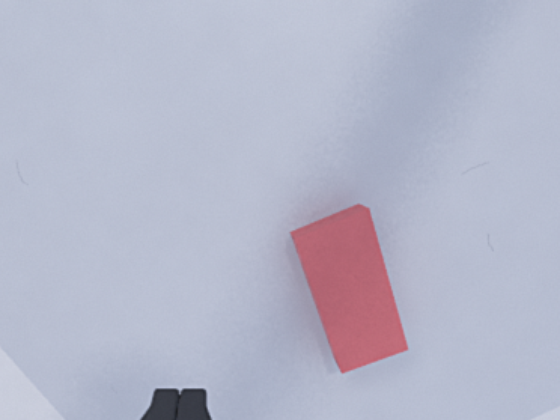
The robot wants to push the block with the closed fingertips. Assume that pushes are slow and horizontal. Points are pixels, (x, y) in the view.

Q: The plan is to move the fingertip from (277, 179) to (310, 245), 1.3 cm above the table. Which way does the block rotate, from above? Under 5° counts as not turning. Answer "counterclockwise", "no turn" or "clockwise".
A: no turn
